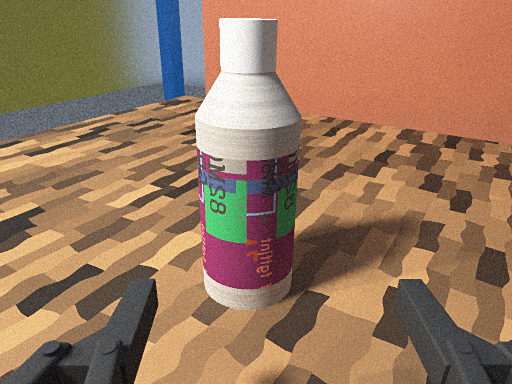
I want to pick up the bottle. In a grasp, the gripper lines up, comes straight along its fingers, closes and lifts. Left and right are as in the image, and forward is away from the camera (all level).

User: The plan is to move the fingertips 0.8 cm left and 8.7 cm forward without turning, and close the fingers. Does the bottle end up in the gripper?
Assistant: Yes.

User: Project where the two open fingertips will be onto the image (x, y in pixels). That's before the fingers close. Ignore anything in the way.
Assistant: [178, 189] and [331, 190]

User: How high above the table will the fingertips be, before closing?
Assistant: 6.8 cm

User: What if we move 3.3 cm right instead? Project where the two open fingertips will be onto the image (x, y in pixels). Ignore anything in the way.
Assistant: [251, 293] and [489, 293]

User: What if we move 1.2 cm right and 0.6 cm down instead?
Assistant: [191, 307] and [426, 307]

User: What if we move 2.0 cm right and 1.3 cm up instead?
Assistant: [213, 261] and [461, 262]
